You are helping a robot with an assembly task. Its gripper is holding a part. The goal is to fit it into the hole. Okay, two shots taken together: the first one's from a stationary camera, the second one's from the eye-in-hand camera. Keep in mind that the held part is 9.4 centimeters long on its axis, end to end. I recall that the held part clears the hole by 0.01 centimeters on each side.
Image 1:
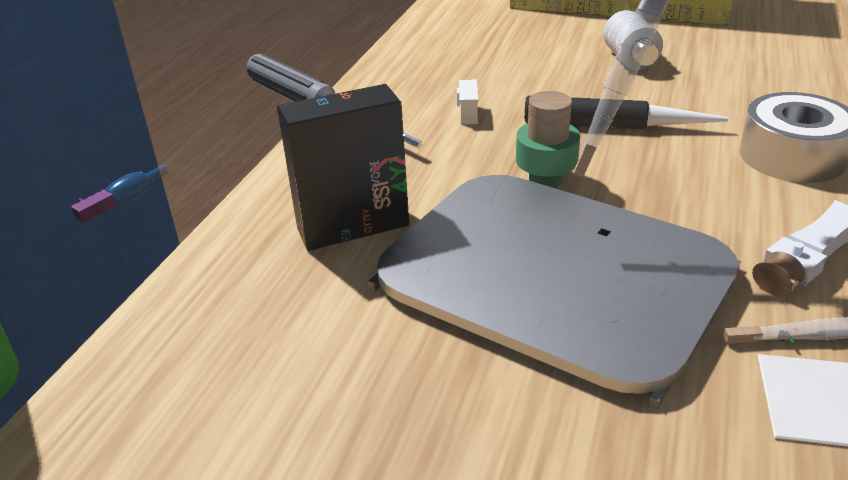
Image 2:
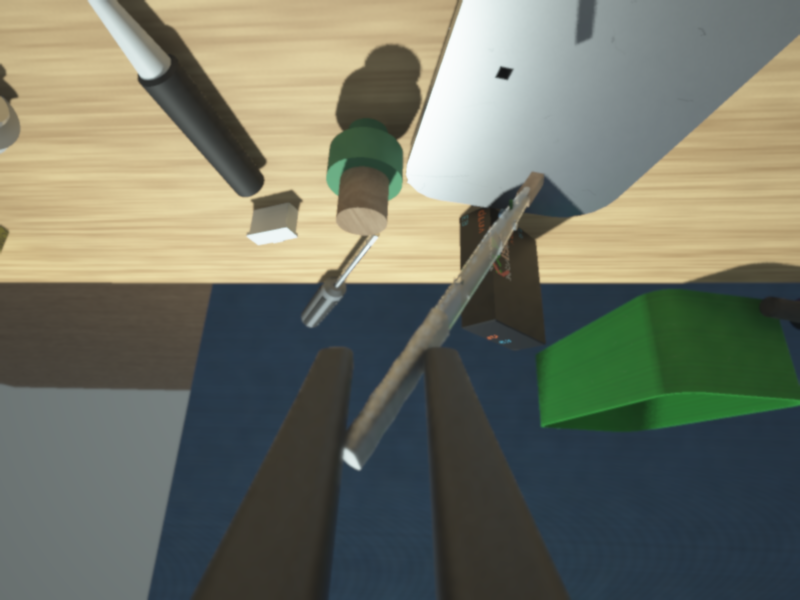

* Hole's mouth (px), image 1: (604,232)
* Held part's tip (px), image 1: (578,175)
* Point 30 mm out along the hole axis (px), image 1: (611,164)
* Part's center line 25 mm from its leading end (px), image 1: (607,108)
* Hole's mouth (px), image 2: (504,73)
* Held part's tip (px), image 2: (537,177)
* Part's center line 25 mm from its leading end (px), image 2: (503,229)
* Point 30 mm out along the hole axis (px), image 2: (510,155)
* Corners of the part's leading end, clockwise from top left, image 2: (532,171), (544,173), (543,184), (531,181)
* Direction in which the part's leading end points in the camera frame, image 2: [0.52, -0.67, 0.53]
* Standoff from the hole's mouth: 2.94 cm
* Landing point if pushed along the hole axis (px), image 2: (529,100)
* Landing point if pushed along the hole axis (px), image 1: (572,241)
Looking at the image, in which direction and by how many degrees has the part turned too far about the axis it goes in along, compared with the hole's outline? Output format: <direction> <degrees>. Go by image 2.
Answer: counterclockwise 25
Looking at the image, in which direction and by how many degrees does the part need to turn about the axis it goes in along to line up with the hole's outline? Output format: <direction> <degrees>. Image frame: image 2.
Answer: clockwise 25
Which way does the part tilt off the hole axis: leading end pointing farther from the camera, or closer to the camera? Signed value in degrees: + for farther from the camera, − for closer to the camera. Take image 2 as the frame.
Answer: +24
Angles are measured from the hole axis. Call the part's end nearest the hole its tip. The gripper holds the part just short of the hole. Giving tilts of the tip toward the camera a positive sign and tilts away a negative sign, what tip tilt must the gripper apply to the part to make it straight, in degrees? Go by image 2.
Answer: +24°
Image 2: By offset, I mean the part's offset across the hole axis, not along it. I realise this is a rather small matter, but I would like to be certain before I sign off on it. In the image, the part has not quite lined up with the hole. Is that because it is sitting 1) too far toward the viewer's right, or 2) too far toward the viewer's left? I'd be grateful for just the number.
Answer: 1
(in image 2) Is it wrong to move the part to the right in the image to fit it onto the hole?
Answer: Yes
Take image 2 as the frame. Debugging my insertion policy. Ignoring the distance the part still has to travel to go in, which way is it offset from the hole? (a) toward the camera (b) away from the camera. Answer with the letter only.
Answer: b
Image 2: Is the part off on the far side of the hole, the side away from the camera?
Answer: Yes
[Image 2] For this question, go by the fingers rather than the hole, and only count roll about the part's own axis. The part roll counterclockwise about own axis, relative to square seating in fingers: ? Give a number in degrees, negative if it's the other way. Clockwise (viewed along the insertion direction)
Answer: +8
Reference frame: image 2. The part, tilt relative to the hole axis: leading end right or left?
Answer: Right
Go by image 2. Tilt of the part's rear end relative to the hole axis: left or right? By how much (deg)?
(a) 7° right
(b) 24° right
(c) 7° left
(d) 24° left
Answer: d
